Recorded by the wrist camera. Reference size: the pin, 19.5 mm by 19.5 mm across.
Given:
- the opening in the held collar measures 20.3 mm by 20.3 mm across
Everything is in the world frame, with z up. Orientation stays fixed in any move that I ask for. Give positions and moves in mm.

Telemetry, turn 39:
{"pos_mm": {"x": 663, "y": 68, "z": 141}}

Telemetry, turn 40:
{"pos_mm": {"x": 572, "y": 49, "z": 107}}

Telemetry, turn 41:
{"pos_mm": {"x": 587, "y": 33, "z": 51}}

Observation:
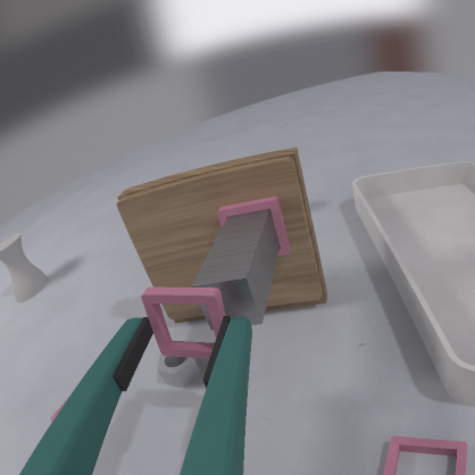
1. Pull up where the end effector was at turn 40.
{"x": 572, "y": 49, "z": 107}
